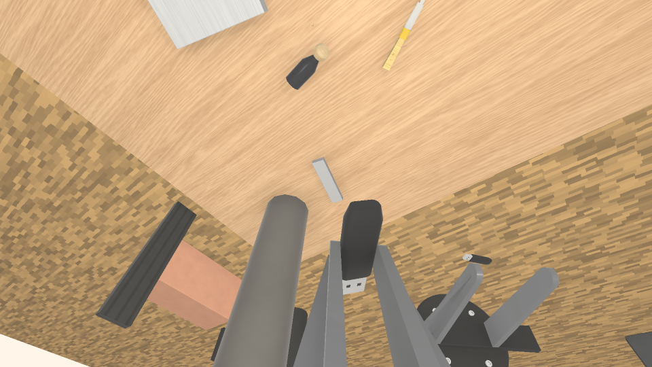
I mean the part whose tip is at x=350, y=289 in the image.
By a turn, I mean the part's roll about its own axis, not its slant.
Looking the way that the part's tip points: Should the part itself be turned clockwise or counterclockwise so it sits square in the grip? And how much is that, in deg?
18° clockwise
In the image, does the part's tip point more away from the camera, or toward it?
away
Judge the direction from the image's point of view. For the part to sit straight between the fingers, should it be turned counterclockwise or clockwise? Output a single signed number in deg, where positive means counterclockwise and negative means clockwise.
-18
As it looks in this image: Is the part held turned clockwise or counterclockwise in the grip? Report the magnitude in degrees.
18° counterclockwise
